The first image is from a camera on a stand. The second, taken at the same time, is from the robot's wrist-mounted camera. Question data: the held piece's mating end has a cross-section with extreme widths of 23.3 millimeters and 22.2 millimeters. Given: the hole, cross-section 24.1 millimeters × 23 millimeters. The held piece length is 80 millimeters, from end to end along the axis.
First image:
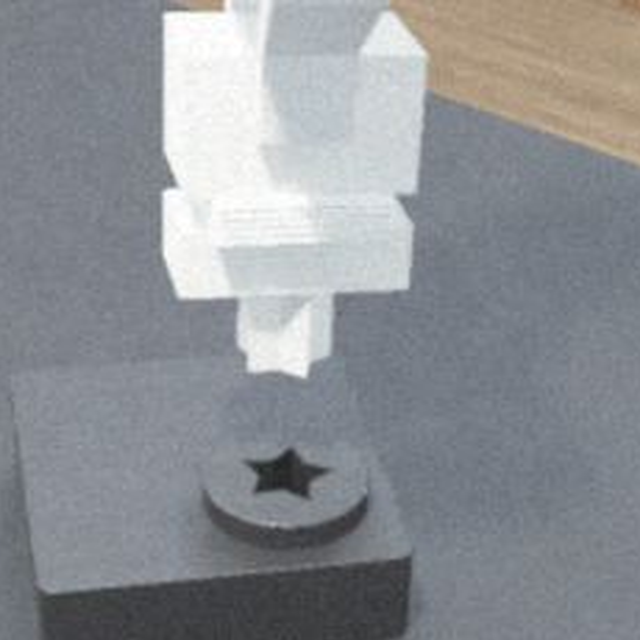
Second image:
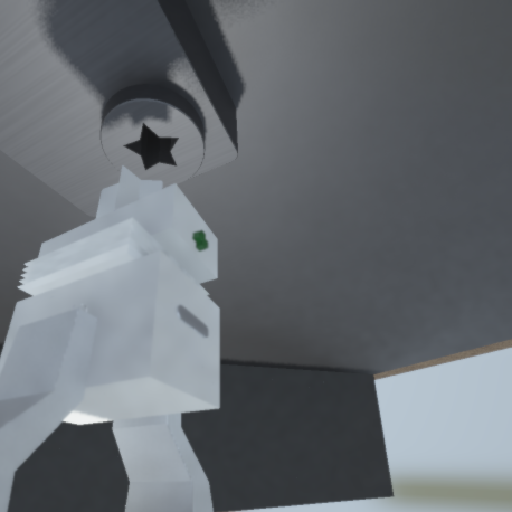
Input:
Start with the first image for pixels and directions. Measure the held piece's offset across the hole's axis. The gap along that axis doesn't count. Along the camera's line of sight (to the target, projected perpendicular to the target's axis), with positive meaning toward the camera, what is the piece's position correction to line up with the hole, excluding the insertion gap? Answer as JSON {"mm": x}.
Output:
{"mm": 9}

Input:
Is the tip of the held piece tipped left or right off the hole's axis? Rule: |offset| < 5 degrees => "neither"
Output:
neither

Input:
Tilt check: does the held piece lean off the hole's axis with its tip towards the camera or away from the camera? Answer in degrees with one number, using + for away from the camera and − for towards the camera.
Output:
-7

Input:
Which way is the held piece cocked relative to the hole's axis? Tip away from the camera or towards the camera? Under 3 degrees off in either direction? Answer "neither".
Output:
towards

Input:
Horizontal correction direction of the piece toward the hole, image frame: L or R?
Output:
R

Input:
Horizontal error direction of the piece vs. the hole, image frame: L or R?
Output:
L
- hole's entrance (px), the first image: (286, 474)
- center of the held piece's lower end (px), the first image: (282, 358)
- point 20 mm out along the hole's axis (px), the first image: (287, 409)
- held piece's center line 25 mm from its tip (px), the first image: (285, 264)
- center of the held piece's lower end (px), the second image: (136, 192)
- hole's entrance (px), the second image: (153, 149)
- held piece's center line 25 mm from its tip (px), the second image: (128, 245)
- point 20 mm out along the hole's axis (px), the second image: (151, 187)
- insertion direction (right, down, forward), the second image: [-0.02, -0.95, 0.31]
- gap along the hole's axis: 29 mm
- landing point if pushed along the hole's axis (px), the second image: (140, 133)
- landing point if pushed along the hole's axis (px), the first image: (280, 454)
